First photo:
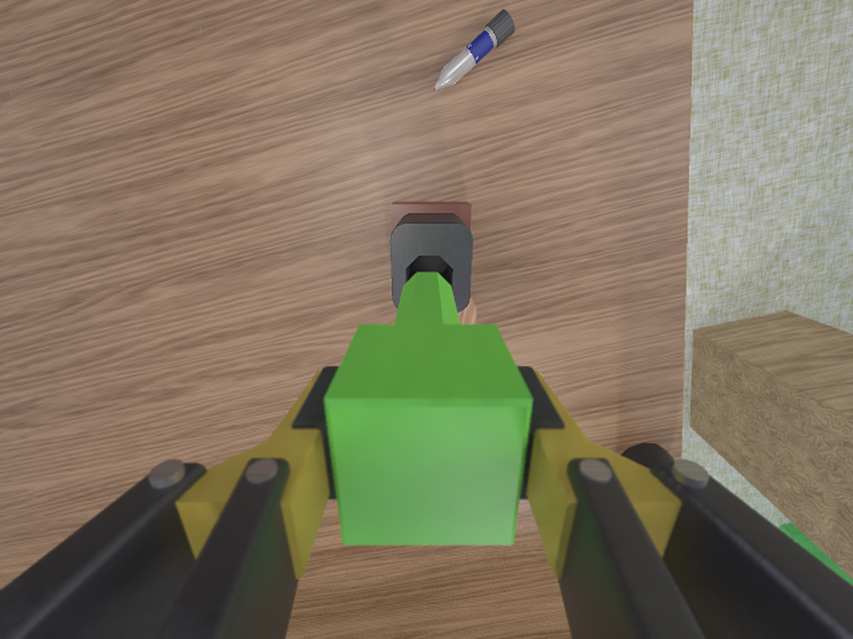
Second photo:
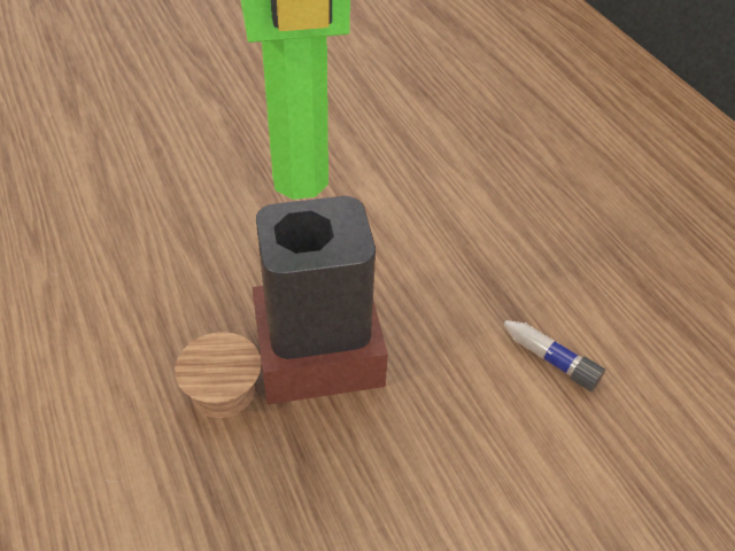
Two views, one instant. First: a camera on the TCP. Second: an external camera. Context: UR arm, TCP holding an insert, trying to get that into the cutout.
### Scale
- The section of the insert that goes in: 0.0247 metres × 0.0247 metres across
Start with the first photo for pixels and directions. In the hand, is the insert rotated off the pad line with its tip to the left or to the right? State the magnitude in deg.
0.0°
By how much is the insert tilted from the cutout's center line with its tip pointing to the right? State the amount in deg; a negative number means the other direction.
-0.4
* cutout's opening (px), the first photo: (429, 278)
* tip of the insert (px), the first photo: (427, 295)
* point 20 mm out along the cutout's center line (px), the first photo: (429, 288)
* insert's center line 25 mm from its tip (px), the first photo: (427, 311)
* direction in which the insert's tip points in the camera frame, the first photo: [0.00, -0.37, 0.93]
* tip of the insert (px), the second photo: (300, 180)
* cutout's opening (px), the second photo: (303, 231)
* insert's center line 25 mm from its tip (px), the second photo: (298, 137)
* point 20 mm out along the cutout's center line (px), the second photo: (302, 201)
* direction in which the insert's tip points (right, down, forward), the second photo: [-0.03, 0.66, 0.75]
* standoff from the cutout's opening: 32.6 mm
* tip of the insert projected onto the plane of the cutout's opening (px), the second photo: (302, 230)
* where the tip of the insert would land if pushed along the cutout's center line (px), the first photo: (427, 279)
